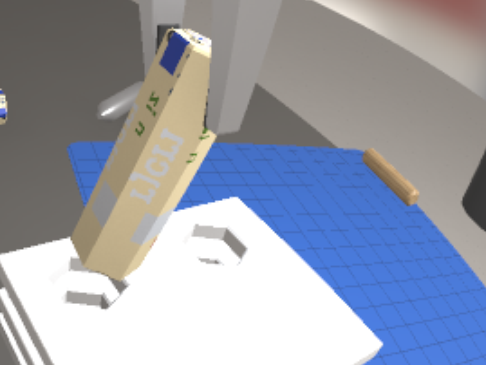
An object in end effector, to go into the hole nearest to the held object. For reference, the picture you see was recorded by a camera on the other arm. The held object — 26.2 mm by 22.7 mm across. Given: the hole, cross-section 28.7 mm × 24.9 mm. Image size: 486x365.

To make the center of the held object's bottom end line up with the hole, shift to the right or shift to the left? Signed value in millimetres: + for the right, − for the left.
-4
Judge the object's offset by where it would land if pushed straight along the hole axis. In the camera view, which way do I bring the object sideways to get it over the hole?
To the left
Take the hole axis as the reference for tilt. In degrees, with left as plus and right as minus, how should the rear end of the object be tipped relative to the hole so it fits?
+15.7°
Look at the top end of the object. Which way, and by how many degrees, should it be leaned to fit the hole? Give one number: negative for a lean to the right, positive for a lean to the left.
+15.7°
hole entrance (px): x=87, y=280
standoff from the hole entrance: 13 mm
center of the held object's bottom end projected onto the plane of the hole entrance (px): x=99, y=280
